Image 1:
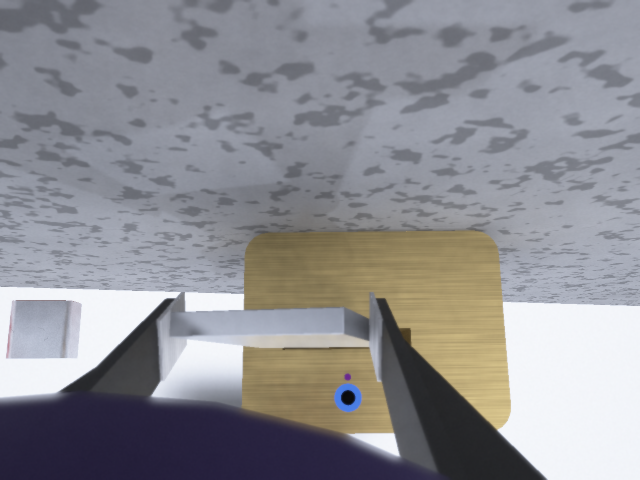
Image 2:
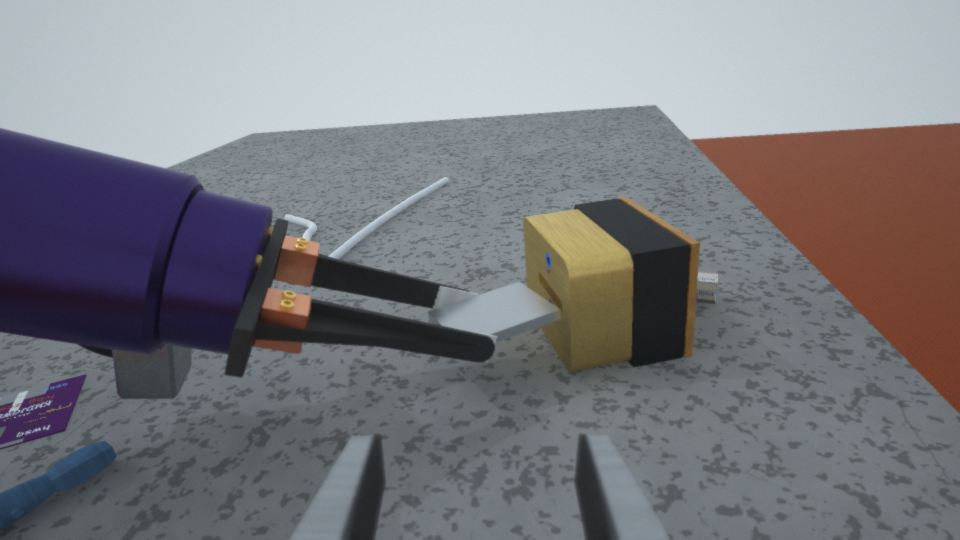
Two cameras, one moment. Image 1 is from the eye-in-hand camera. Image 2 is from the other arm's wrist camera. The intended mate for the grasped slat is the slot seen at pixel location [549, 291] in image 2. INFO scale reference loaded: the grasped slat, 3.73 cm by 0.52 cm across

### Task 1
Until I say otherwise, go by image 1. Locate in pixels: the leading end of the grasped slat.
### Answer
(322, 338)
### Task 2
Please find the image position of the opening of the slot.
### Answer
(346, 338)
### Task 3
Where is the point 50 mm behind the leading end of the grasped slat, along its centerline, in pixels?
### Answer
(255, 323)
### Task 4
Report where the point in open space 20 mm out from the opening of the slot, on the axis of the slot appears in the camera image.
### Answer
(350, 335)
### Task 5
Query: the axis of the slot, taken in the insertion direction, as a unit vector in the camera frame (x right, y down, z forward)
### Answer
[0.00, 0.22, 0.98]
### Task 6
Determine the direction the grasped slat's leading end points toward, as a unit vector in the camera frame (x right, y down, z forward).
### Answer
[0.27, 0.22, 0.94]
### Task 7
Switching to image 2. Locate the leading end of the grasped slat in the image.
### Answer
(539, 299)
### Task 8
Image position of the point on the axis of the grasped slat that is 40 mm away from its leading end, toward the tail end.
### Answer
(467, 324)
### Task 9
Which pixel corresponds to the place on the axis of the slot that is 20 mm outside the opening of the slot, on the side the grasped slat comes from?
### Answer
(511, 297)
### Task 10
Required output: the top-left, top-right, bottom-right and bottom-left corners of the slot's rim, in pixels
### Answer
(538, 271), (561, 301), (562, 313), (539, 281)
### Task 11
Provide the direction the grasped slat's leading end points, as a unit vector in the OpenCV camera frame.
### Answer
[0.88, -0.27, 0.38]
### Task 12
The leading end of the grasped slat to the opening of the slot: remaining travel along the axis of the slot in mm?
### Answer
7.7 mm
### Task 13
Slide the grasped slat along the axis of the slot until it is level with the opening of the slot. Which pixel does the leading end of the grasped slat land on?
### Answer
(554, 296)
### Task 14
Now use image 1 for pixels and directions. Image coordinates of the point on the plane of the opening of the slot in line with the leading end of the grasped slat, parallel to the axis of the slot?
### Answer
(322, 339)
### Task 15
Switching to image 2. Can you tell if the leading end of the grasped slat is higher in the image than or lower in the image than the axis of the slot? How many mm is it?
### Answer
Lower, 3.2 mm
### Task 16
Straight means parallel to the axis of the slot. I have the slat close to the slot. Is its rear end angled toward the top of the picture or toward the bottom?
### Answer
Bottom
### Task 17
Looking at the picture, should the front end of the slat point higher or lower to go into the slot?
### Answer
lower
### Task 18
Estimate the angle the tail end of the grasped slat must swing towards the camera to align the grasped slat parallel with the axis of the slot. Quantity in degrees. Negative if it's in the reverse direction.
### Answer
-13.8
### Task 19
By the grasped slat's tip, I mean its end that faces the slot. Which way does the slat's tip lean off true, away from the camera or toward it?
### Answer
Away
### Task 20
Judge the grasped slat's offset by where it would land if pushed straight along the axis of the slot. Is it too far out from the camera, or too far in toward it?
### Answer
Too far in toward the camera, 6.4 mm.
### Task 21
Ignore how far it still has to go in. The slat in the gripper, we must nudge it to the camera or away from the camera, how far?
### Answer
Away from the camera, 6.4 mm.
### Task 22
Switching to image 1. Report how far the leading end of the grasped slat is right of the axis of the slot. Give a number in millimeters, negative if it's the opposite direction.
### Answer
-7.2
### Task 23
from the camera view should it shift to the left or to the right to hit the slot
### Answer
to the right
